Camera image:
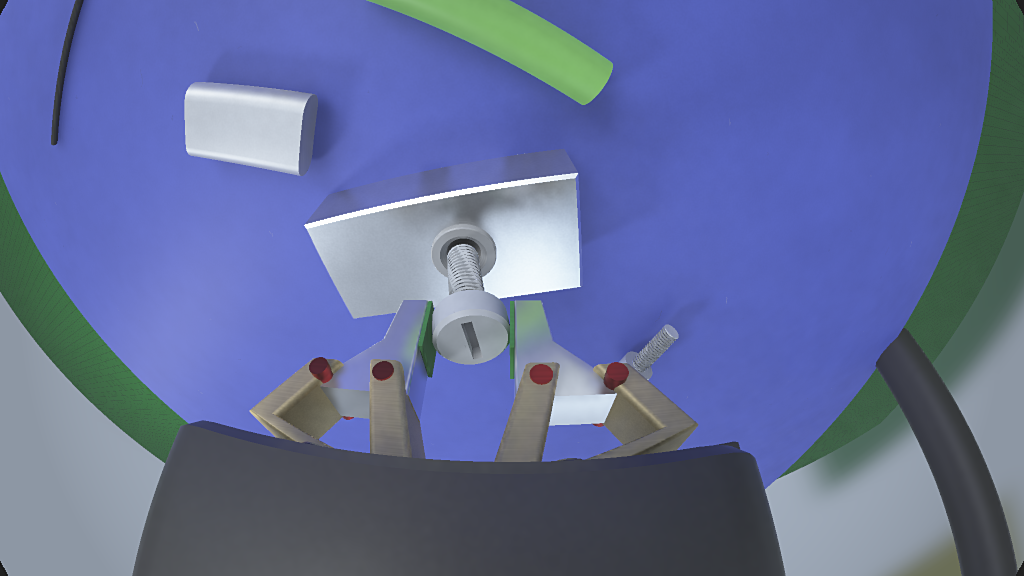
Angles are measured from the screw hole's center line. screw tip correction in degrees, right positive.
7
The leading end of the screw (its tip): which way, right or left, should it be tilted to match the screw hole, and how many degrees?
Right, 7°
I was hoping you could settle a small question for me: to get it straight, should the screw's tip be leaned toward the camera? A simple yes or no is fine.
Yes
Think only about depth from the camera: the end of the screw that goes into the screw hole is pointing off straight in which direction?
Away from the camera
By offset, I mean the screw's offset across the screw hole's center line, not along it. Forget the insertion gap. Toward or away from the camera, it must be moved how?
Away from the camera
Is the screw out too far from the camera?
No
